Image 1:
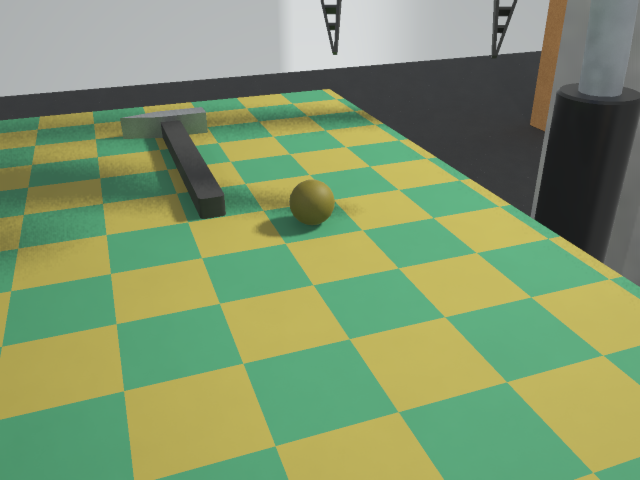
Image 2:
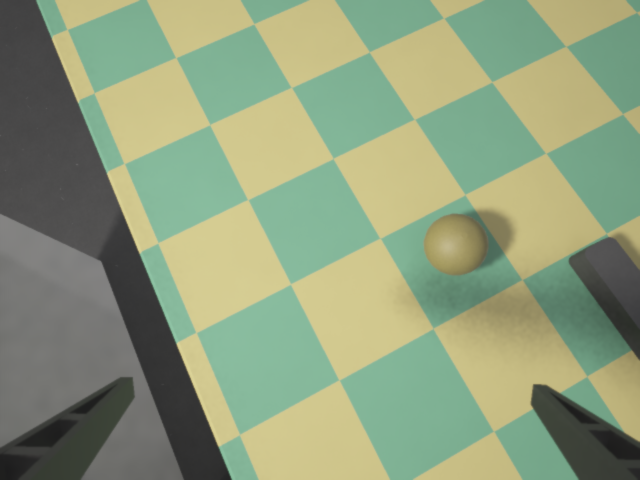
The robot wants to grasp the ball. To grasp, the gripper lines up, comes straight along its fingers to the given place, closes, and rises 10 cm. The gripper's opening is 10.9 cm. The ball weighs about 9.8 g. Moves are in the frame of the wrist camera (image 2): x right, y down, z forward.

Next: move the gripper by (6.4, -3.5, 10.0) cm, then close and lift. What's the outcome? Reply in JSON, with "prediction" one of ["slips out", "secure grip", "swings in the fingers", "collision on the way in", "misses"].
{"prediction": "secure grip"}

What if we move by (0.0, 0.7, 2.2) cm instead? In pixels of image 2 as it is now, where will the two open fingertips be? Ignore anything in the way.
(163, 384) and (497, 390)

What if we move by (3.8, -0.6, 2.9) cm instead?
(280, 342) and (602, 346)
